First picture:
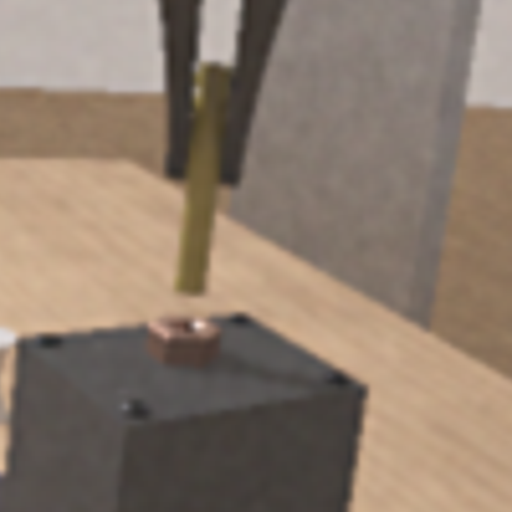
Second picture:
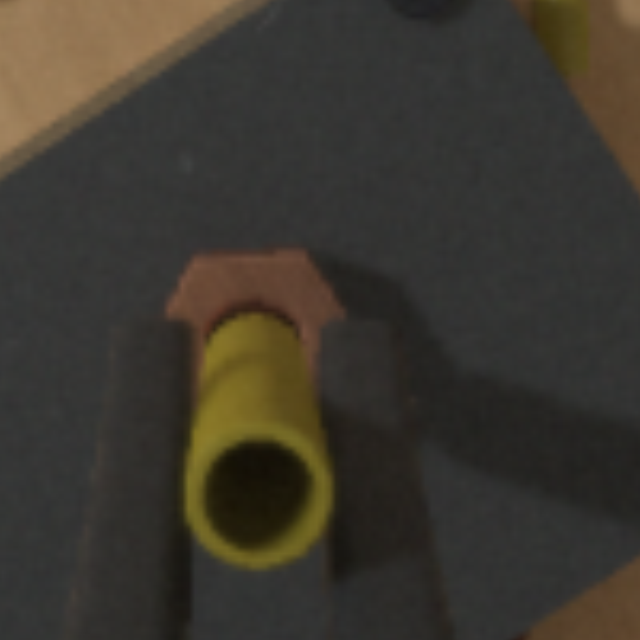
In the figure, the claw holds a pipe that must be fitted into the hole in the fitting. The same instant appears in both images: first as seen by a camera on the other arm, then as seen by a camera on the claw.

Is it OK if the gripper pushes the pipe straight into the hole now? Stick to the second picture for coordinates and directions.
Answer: Yes. It's lined up and straight, so slide it straight in.
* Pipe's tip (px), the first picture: [190, 291]
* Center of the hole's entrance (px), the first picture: [185, 325]
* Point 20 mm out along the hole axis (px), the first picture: [194, 246]
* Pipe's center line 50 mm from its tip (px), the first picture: [213, 86]
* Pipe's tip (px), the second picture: [255, 366]
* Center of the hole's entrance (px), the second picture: [254, 352]
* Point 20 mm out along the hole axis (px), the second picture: [255, 385]
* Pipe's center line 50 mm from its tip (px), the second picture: [258, 478]
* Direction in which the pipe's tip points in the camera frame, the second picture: [0.00, -0.02, 1.00]
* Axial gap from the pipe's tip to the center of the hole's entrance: 8.7 mm
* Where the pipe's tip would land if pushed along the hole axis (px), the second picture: [254, 352]
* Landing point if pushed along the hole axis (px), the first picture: [186, 325]
